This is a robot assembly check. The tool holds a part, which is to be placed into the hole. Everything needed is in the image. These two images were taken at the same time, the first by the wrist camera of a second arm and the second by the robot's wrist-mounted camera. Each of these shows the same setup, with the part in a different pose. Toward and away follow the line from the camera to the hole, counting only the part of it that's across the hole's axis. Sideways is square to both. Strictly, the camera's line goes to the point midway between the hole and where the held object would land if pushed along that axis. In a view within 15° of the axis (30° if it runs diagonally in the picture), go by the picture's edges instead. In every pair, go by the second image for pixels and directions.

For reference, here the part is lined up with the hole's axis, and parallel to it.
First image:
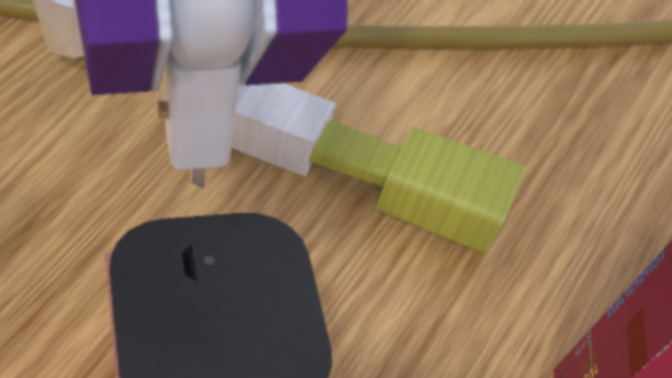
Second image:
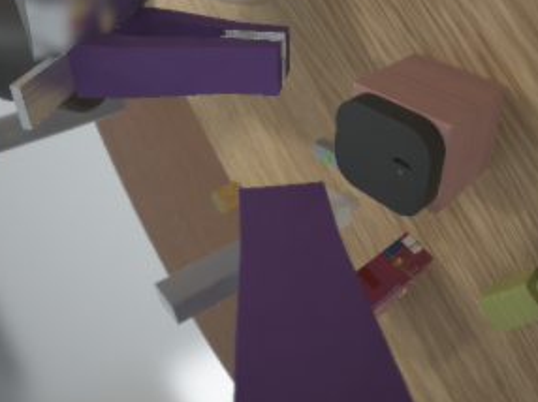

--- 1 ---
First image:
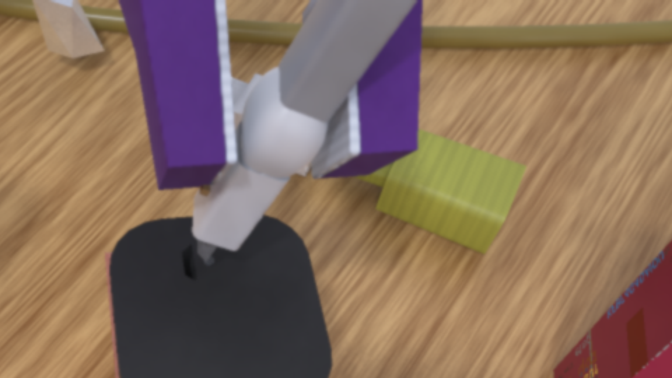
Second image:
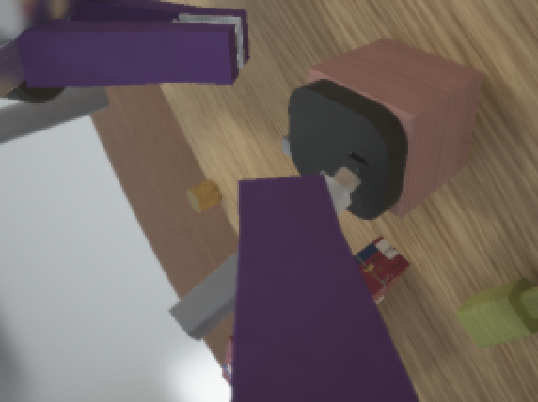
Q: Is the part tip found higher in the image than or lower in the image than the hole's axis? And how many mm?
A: Lower, 2.4 mm
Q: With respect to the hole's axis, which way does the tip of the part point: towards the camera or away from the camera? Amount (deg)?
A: Towards, 17°
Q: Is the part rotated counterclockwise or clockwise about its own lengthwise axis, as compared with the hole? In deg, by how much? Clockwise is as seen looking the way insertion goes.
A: Clockwise, 10°
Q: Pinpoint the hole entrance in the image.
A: x=358, y=158
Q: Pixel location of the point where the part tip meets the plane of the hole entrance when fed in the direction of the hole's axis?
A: x=360, y=166
